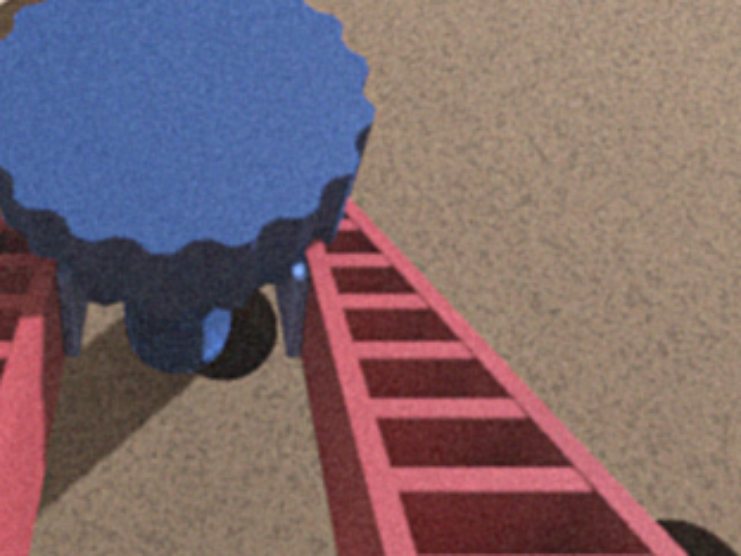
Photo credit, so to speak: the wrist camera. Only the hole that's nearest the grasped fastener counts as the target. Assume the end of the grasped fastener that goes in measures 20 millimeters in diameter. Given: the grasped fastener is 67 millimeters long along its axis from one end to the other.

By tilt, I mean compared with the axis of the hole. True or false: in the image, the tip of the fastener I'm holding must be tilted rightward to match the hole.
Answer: True
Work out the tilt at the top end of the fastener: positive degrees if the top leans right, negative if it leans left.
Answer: +4.8°
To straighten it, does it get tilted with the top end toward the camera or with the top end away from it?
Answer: Top toward
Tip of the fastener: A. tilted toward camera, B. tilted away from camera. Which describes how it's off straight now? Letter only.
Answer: A
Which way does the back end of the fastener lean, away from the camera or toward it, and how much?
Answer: Away from the camera, 5.3 degrees.
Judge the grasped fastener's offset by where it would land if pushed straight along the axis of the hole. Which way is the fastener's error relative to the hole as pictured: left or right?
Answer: Left
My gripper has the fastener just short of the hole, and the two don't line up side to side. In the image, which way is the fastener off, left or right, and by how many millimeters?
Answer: Left, 9 mm
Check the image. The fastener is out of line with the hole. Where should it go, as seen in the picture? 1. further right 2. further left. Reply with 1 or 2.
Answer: 1
